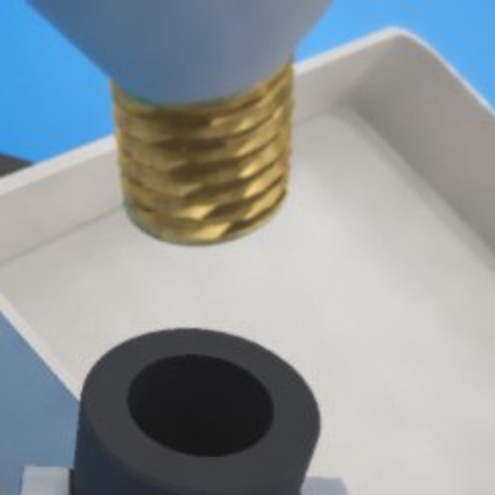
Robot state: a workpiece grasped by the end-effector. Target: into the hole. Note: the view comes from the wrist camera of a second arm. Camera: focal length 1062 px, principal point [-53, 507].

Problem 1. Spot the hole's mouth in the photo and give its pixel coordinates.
[199, 403]

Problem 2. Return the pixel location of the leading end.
[205, 195]

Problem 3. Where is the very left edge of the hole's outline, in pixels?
[128, 390]

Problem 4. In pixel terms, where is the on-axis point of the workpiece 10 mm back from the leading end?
[200, 72]

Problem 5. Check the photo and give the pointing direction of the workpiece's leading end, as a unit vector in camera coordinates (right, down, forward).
[0.23, 0.57, 0.79]

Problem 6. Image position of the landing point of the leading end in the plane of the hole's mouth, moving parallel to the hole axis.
[167, 394]

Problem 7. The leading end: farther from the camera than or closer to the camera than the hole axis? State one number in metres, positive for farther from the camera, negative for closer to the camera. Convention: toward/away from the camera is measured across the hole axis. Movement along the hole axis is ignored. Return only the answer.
0.0004

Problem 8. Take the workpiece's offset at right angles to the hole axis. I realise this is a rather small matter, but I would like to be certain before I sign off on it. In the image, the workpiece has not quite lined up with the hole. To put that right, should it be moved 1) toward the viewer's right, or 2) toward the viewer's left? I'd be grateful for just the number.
1

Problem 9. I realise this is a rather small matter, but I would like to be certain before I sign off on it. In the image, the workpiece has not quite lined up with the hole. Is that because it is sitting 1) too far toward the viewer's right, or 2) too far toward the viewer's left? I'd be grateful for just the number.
2

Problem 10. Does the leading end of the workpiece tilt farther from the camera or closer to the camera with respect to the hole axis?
farther

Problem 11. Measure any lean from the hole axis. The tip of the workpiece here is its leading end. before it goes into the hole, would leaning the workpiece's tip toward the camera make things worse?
no

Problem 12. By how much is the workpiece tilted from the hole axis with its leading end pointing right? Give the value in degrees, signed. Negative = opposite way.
10.3

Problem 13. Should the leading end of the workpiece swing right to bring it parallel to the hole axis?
no
